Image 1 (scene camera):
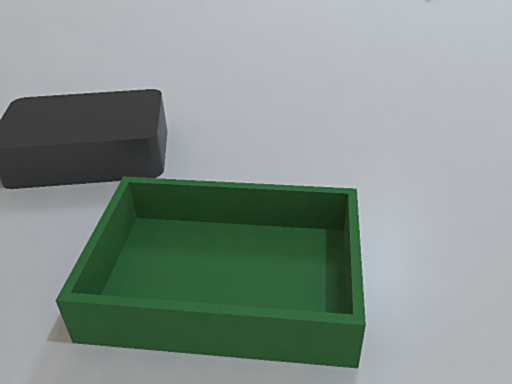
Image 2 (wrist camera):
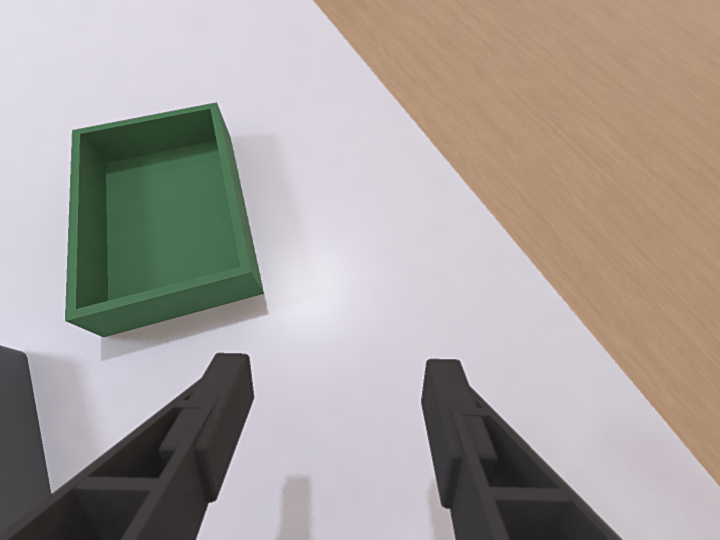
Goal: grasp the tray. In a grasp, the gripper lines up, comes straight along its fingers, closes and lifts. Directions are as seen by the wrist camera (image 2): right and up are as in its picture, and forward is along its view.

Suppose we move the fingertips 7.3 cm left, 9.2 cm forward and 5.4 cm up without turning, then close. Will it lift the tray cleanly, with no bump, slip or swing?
No.
